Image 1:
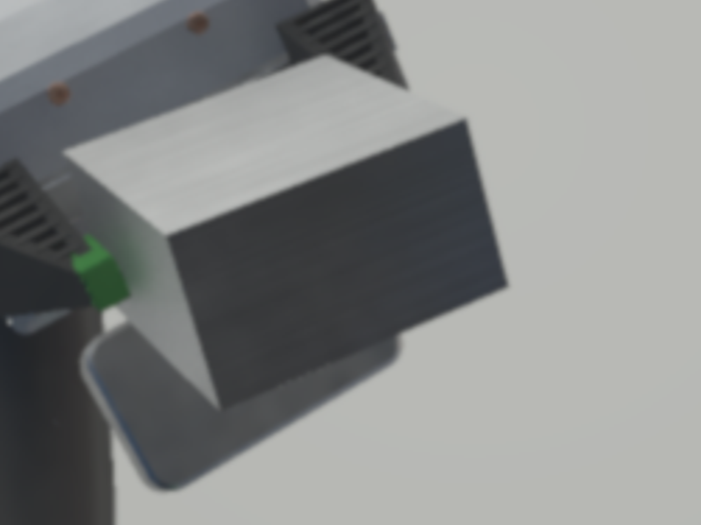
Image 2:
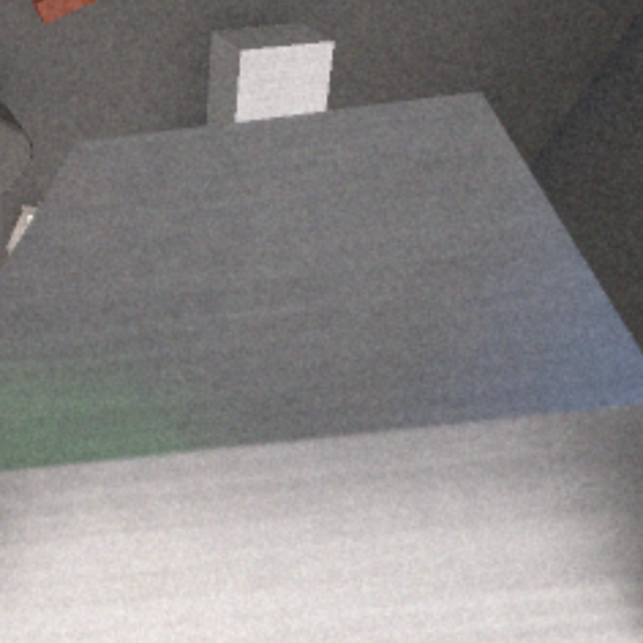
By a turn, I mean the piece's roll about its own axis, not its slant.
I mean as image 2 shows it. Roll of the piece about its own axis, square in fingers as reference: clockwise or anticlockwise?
anticlockwise
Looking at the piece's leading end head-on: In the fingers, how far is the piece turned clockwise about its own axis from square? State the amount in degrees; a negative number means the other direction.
7
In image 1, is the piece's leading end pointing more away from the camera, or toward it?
toward
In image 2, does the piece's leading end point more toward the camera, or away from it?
away
